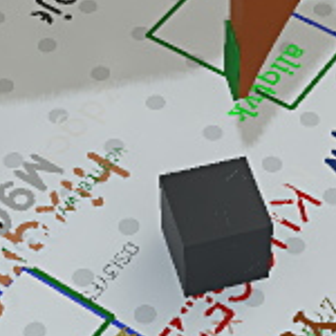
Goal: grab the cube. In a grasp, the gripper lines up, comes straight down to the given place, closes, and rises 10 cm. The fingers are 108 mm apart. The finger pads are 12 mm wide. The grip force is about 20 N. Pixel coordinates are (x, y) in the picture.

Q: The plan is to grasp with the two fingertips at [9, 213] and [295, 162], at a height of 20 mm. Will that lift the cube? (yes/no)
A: no
